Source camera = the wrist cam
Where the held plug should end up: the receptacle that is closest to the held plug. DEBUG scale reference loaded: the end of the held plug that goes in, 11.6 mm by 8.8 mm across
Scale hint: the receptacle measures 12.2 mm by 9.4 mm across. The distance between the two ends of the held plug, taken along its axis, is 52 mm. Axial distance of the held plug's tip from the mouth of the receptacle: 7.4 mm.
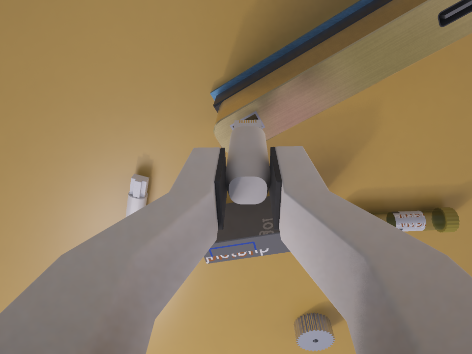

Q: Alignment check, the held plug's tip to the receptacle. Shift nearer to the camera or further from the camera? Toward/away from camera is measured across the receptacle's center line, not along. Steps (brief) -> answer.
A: Tip at (247, 126), receptacle at (247, 126)
Gap along the axis ≈ 7.4 mm
Pushed straight in, it lands at (247, 121)
Its miss has a component of 5.2 px nearer to the camera
Scale that way ≈ 2.04 px/mm
Offset = 5.2 / 2.04 = 2.5 mm
Answer: further

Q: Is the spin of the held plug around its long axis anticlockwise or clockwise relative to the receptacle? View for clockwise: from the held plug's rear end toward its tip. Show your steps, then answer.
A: Across its tip, its midline runs from (234, 127) to (260, 126)
Matched to the receptacle, that would run from (236, 133) to (259, 120)
So it's rolled about 29° clockwise
Answer: clockwise
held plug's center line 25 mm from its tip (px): (247, 151)
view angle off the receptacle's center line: 21°
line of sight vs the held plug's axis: 21°
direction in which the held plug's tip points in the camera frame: [0.04, -0.51, 0.86]
